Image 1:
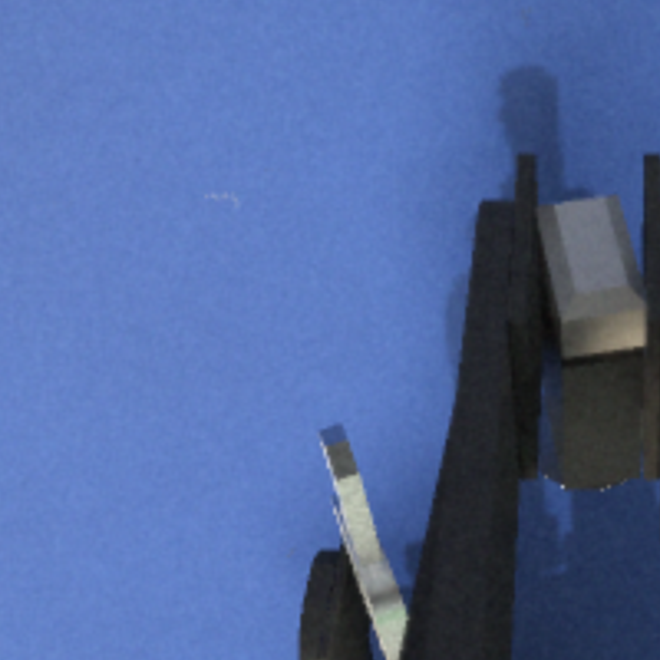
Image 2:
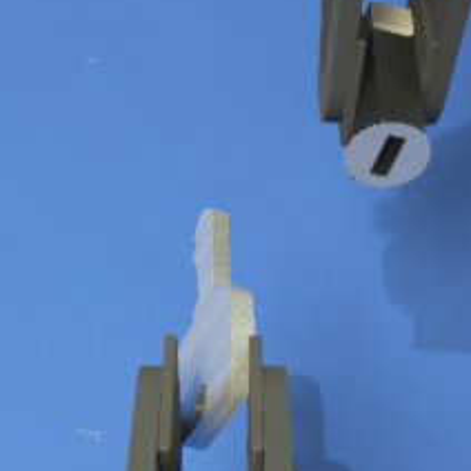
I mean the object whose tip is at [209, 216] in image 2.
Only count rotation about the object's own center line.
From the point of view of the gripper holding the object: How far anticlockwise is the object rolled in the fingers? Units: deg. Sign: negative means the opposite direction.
-25
